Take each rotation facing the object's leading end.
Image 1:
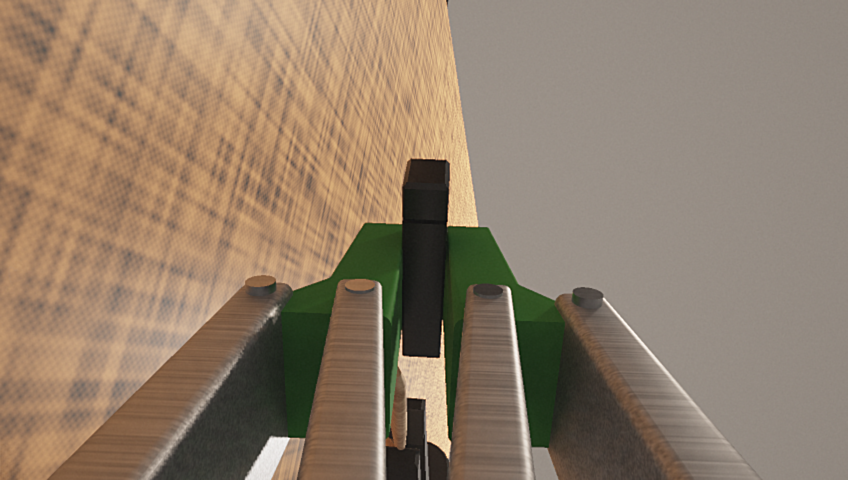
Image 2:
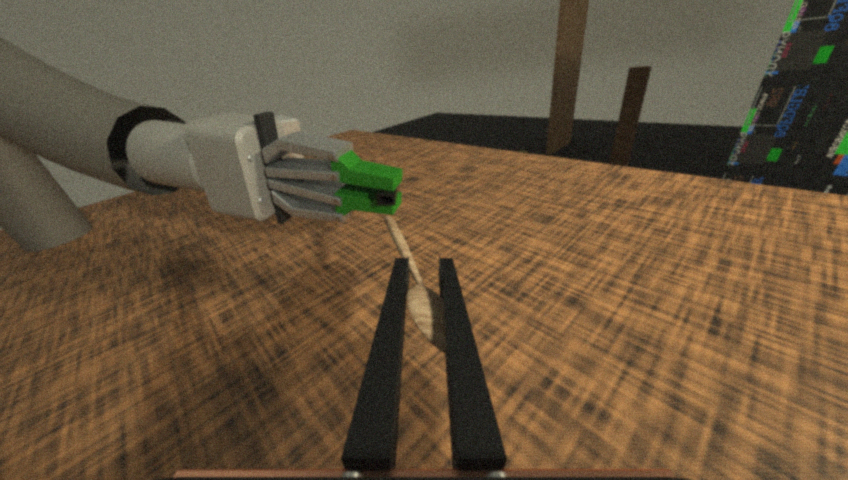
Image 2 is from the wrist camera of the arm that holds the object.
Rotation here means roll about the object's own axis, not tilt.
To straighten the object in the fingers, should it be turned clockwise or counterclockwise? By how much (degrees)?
Clockwise, 32 degrees
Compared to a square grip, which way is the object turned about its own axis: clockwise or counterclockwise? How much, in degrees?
Counterclockwise, 32 degrees
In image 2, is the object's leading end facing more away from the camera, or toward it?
Away
